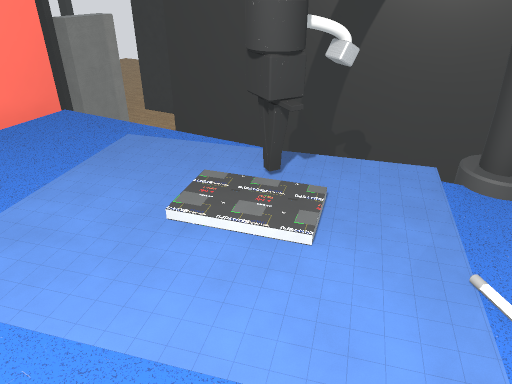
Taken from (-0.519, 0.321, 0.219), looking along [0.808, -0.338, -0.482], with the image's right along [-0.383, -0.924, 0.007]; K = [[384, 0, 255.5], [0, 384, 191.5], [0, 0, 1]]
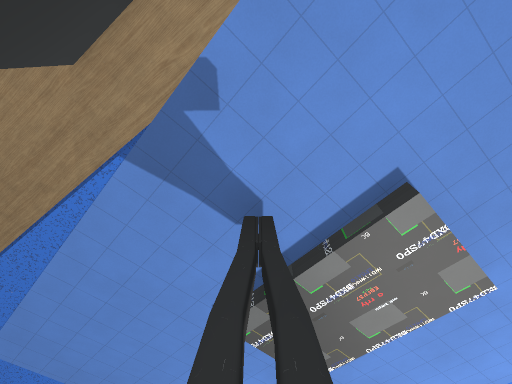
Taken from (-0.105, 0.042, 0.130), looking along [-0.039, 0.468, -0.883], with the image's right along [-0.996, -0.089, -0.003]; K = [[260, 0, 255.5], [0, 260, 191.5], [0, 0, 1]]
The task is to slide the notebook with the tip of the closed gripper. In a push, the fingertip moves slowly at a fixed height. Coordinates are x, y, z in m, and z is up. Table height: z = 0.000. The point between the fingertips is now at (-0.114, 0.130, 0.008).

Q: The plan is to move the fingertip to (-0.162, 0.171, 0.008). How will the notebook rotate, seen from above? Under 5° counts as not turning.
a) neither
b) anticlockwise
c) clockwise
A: a

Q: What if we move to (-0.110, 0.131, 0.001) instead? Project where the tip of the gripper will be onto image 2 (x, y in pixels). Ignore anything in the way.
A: (251, 222)

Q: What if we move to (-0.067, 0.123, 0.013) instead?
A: (173, 216)
